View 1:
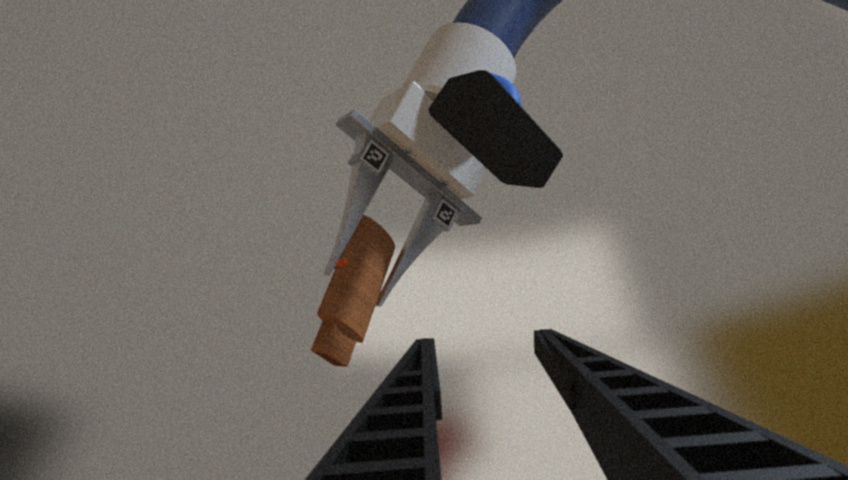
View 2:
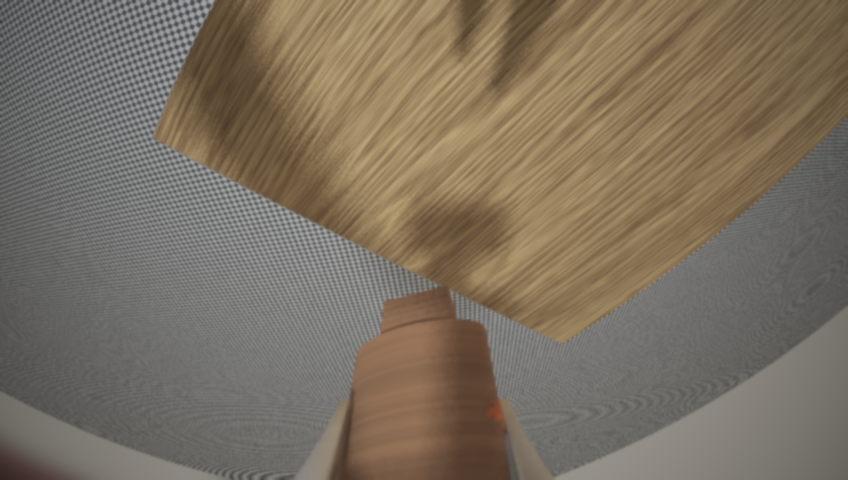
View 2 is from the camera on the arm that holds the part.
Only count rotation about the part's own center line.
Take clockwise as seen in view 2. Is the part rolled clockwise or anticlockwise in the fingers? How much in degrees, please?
anticlockwise, 17 degrees

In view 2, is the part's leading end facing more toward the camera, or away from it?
away
